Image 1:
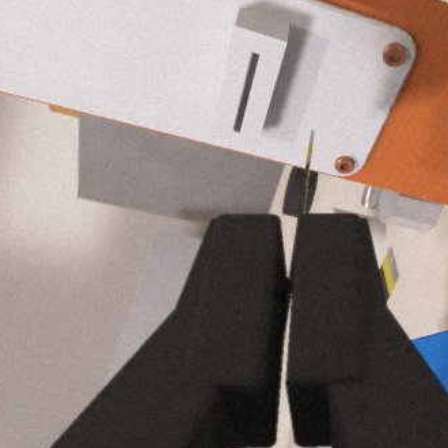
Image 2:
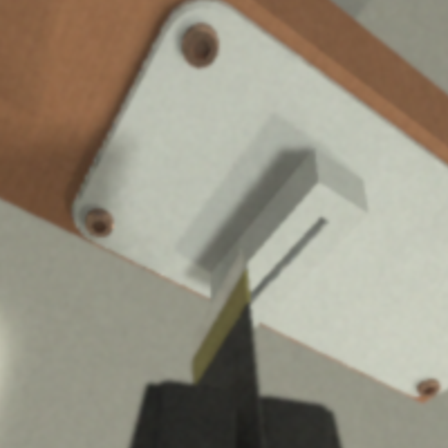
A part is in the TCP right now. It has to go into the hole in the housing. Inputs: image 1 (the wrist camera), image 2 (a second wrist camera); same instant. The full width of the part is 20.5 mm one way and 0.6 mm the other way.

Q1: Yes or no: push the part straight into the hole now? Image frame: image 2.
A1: No. Swing the part's rear end 3° left and 2° to the near side, pivoting on its tip. Turn it 11° clockwise, as seen from its rear end. Shift the part 11 mm right and 11 mm to the far side. Then slide it straight in.
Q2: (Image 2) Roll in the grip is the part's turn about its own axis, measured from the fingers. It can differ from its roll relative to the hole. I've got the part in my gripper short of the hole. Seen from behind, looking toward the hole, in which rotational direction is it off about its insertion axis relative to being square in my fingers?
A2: Clockwise
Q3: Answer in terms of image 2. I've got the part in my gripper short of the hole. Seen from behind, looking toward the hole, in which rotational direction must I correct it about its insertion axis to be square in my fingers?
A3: Counter-clockwise
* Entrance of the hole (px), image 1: [245, 95]
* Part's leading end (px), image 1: [308, 170]
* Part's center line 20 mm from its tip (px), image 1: [297, 241]
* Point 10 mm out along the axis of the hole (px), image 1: [240, 121]
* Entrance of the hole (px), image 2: [283, 263]
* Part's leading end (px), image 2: [215, 299]
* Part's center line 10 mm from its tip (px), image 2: [219, 350]
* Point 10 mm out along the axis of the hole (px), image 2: [286, 303]
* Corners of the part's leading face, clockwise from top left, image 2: [241, 250], [245, 251], [194, 341], [191, 340]
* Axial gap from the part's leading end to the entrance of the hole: 19 mm
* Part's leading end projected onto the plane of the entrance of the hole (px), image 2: [215, 219]
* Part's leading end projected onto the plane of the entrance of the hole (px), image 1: [311, 118]
